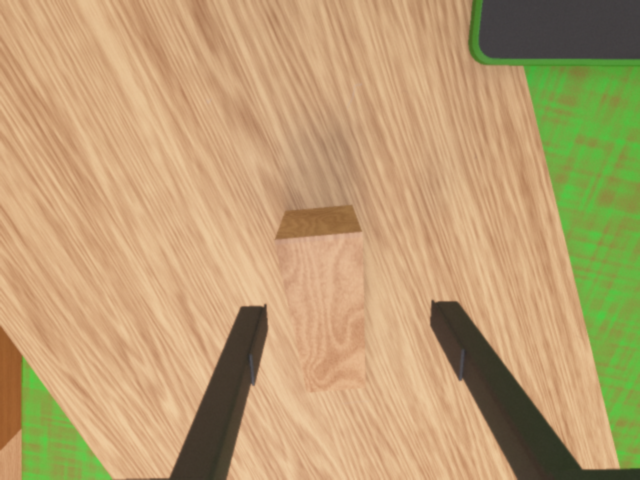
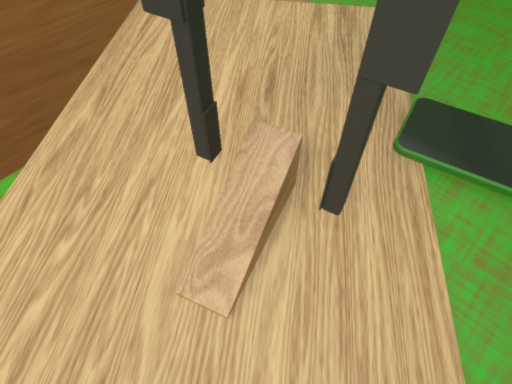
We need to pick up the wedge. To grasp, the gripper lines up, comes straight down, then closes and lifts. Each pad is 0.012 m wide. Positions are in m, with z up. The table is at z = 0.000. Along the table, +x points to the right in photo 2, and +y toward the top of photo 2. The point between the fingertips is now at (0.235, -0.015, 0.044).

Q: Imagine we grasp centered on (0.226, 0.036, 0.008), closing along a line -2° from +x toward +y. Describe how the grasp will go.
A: A finger catches its edge, and pushes it aside.
